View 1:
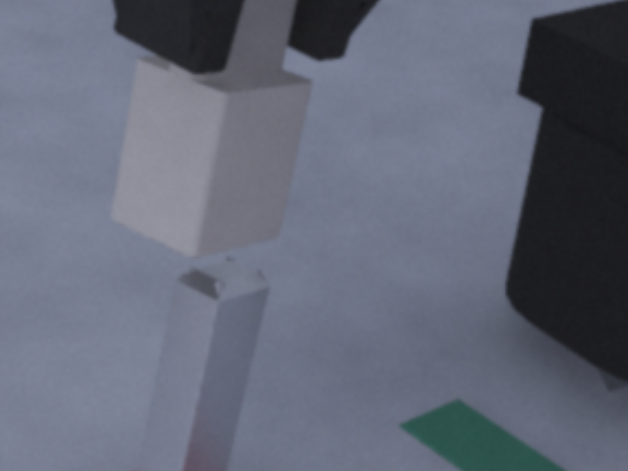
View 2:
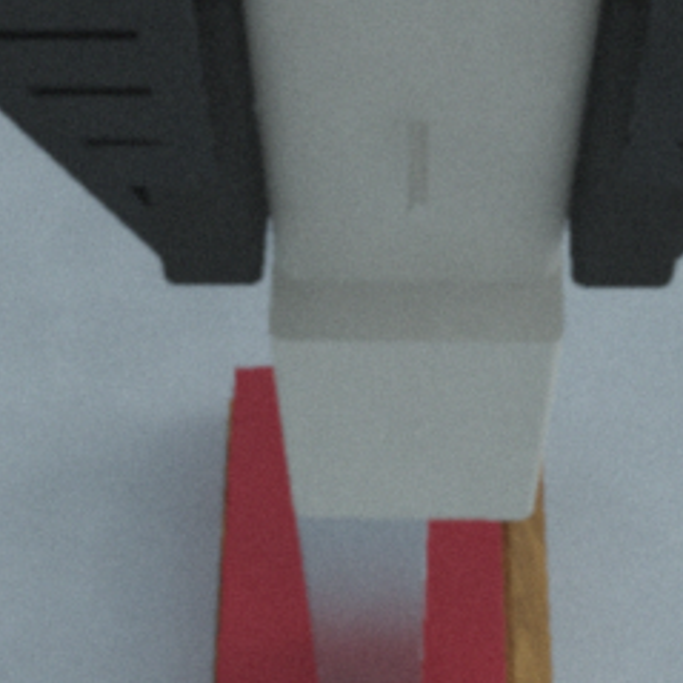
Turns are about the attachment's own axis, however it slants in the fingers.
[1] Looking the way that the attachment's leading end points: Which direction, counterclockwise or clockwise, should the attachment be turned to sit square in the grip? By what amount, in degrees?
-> 0°
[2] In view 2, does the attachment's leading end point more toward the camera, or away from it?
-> away
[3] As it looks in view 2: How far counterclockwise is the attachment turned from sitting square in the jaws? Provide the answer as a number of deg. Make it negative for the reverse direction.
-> 0
